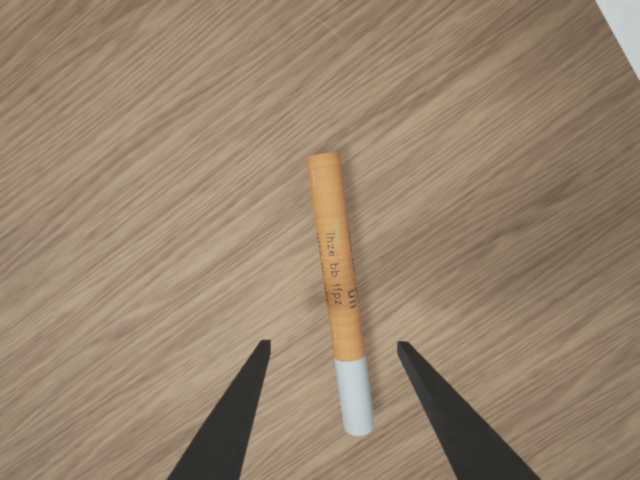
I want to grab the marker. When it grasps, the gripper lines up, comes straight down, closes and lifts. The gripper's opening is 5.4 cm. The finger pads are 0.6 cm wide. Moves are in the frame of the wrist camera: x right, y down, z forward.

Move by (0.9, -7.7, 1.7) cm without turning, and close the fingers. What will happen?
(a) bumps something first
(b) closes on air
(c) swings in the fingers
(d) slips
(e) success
e

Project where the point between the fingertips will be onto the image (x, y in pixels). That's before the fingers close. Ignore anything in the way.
(352, 173)

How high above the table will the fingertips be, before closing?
0.7 cm

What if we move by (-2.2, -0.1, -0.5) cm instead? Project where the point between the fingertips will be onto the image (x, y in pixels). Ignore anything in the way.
(282, 346)

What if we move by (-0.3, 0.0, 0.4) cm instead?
(327, 343)

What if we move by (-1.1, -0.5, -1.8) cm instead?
(308, 347)

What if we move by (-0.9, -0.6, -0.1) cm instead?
(313, 333)

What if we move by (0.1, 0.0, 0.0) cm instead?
(336, 345)
